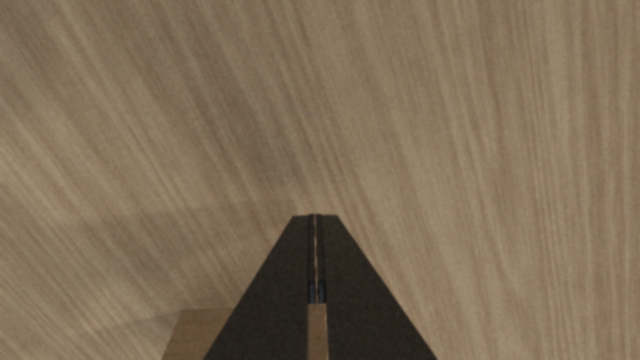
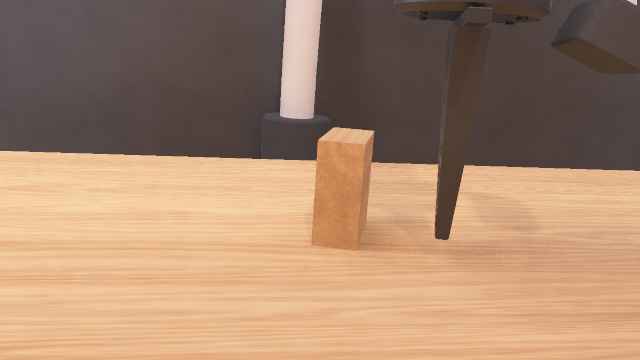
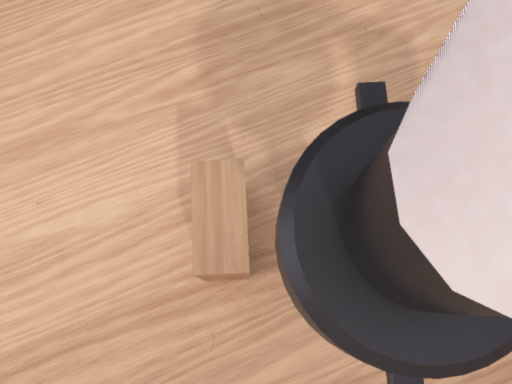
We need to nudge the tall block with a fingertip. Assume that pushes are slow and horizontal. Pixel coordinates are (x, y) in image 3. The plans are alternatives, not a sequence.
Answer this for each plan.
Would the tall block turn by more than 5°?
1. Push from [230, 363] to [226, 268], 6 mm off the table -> No
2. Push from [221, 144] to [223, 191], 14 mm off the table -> No
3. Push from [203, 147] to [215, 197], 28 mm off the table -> No
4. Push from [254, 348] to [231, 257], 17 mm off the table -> No
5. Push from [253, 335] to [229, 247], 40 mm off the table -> No
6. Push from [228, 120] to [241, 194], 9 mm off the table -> Yes
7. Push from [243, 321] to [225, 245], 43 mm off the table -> No
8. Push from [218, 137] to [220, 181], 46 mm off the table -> No
